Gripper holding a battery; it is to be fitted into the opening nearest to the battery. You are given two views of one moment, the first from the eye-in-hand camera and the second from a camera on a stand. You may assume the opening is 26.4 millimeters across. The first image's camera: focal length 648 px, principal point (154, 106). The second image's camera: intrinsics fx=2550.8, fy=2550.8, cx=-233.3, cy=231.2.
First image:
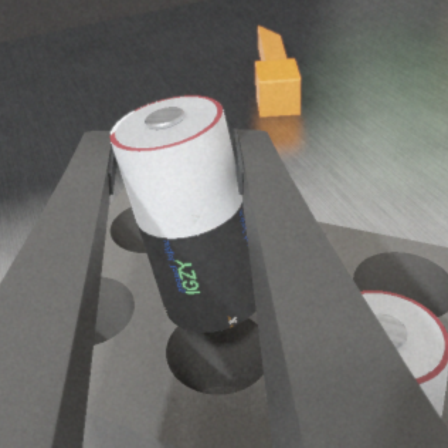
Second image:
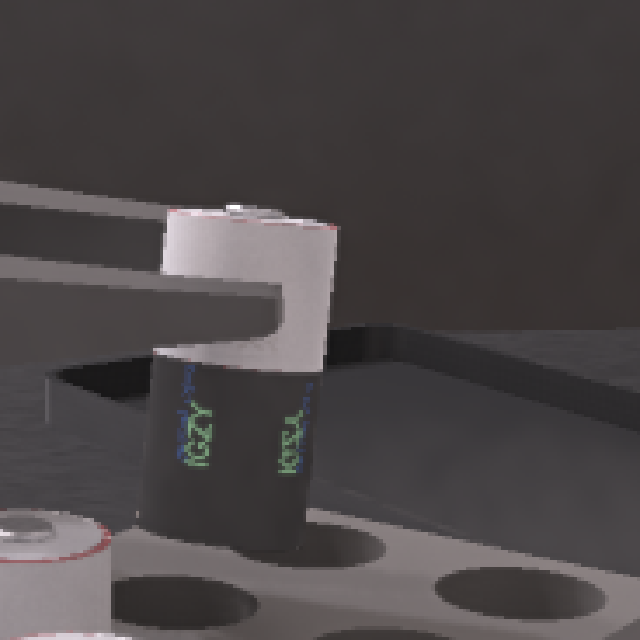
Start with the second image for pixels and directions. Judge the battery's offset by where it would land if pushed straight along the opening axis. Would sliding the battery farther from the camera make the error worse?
No
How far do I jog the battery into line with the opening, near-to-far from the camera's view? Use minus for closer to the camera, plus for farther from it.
+1.3 mm
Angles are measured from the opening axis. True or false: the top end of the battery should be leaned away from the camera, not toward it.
False
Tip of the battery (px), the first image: (214, 295)
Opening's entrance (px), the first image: (217, 349)
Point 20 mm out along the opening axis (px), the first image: (212, 289)
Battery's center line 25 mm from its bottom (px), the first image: (191, 213)
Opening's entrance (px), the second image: (174, 601)
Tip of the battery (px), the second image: (218, 535)
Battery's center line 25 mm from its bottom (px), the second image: (235, 376)
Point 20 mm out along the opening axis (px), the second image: (175, 479)
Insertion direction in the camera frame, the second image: [0.02, 0.98, 0.18]
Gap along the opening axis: 11.5 mm
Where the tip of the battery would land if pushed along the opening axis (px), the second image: (217, 606)
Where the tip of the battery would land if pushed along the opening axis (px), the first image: (217, 328)
